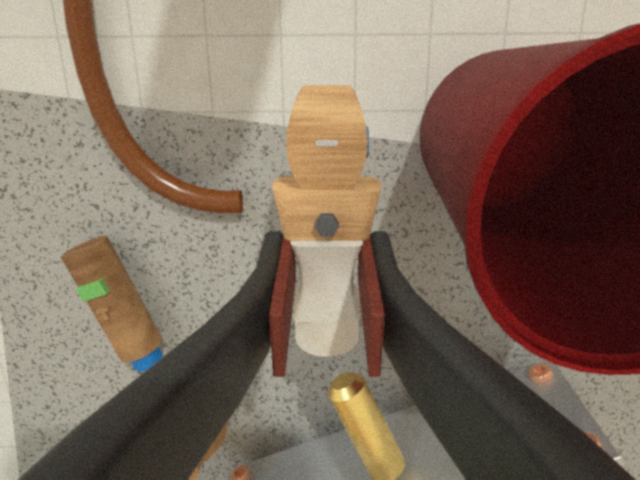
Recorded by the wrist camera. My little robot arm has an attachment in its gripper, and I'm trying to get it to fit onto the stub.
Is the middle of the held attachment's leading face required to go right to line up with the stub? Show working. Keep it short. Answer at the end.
Leading end at (326, 338), stub at (343, 380)
Gap along the axis ≈ 13.5 mm
Pushed straight on, it lands at (348, 380)
Its miss has a component of 4.7 px right
Scale that way ≈ 3.92 px/mm
Offset = 4.7 / 3.92 = 1.2 mm
Answer: No

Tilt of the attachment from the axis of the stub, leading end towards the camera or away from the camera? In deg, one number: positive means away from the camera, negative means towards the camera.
10

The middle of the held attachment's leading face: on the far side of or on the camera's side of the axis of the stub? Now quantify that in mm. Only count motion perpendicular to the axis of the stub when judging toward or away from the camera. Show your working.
Leading end at (326, 338), stub at (343, 380)
Gap along the axis ≈ 13.5 mm
Pushed straight on, it lands at (348, 380)
Its miss has a component of 1.7 px towards the camera
Scale that way ≈ 2.24 px/mm
Offset = 1.7 / 2.24 = 0.8 mm
Answer: Camera's side, 0.8 mm
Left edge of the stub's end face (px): (331, 386)
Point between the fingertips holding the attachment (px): (326, 253)
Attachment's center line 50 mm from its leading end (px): (326, 136)
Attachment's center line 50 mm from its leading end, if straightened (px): (233, 153)
